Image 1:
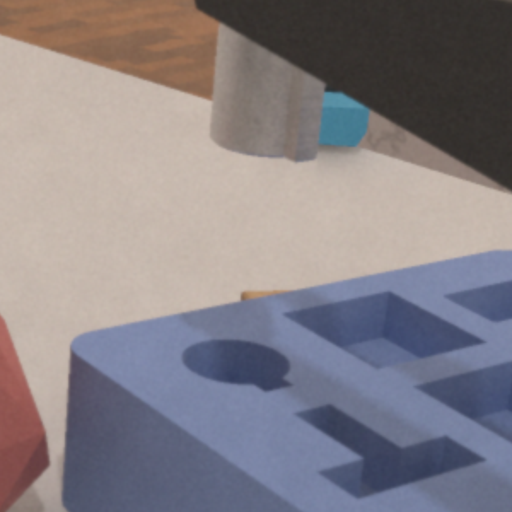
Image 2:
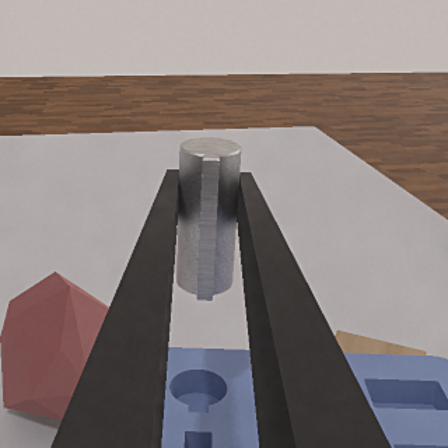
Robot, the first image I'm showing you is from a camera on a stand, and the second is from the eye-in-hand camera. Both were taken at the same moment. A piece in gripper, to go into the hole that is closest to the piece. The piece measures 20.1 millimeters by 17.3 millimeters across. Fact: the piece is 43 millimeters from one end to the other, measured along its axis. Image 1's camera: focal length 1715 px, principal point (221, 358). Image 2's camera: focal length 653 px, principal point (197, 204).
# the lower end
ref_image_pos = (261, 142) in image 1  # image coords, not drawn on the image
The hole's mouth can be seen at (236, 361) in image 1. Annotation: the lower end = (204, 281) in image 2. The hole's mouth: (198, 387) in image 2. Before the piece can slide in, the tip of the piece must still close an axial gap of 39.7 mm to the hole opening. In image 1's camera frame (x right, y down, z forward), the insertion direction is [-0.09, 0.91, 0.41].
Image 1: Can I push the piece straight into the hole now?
Yes. It's lined up and straight, so slide it straight in.
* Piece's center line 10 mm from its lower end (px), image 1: (267, 82)
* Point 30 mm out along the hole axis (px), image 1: (252, 197)
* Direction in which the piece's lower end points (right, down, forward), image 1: [-0.09, 0.91, 0.40]
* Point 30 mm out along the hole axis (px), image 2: (202, 308)
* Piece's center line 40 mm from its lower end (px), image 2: (210, 157)
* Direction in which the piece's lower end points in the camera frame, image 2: [-0.04, 0.92, 0.38]
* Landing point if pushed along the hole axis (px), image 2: (199, 388)
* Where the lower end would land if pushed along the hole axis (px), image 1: (238, 361)
